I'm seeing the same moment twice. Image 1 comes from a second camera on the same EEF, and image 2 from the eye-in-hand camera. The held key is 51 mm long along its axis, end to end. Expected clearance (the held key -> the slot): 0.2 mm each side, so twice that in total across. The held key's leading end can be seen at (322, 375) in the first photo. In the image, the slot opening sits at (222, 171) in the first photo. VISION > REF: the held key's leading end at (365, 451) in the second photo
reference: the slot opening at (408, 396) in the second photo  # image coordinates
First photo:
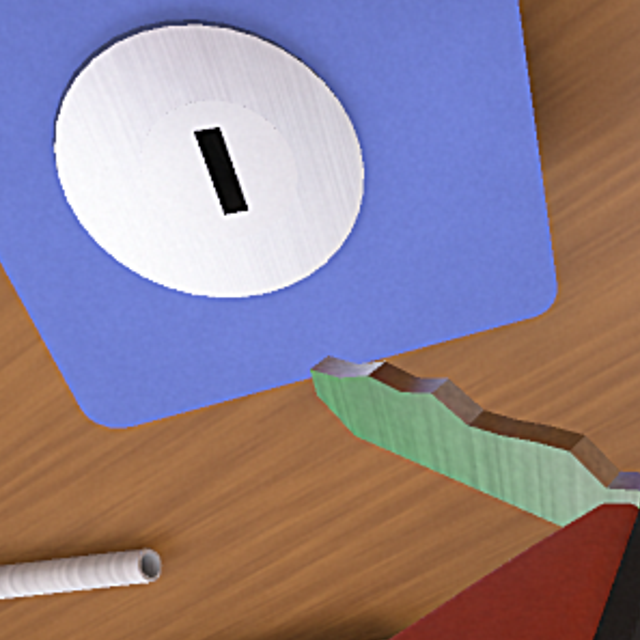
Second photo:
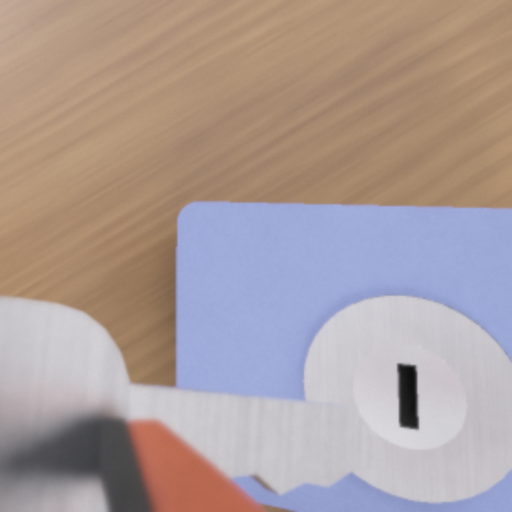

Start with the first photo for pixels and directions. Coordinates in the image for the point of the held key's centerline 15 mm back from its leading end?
(480, 442)
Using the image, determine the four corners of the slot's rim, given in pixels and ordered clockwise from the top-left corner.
(193, 131), (219, 126), (249, 210), (224, 215)
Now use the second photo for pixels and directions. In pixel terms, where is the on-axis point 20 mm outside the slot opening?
(391, 421)
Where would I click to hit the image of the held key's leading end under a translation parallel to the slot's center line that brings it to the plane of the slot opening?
(408, 389)
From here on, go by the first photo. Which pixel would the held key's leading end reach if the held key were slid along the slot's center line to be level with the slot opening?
(224, 180)
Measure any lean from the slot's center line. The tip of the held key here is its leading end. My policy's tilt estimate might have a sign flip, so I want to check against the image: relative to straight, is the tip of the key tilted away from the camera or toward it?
The tip is tilted toward the camera.
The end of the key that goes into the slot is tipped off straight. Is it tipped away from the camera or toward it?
toward
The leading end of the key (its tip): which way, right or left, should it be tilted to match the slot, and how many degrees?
Right, 32.5°
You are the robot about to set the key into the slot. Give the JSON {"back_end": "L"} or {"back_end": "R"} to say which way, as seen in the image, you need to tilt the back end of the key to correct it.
{"back_end": "L"}
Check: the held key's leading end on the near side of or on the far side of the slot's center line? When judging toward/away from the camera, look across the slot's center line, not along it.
Far side
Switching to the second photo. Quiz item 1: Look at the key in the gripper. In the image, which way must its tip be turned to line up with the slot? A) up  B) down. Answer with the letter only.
A
